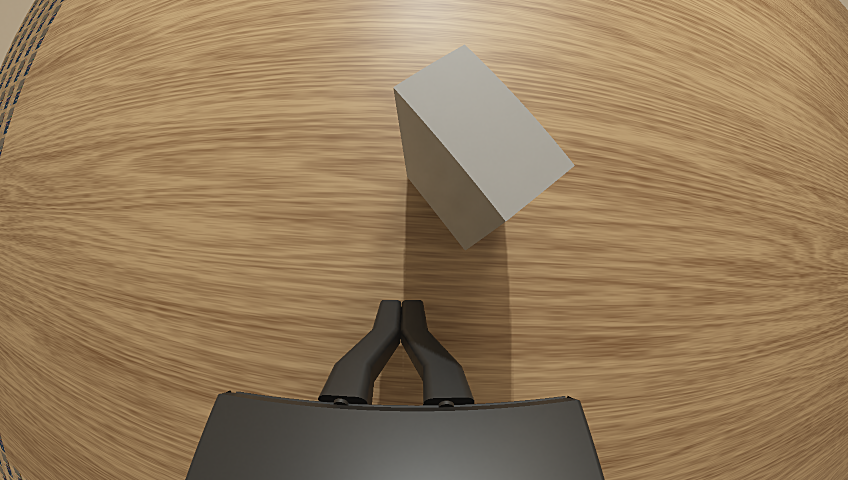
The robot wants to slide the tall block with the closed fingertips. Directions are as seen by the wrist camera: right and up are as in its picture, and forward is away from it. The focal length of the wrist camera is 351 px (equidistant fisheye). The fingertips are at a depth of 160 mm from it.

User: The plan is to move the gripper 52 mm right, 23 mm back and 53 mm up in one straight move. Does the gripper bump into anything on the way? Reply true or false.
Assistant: true

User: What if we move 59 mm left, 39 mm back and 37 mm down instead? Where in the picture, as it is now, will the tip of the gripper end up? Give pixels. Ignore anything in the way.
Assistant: (255, 408)

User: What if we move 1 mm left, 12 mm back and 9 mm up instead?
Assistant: (398, 294)

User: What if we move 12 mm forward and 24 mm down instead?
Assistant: (403, 350)

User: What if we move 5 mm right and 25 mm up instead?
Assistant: (413, 255)

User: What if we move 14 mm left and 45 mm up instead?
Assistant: (371, 212)
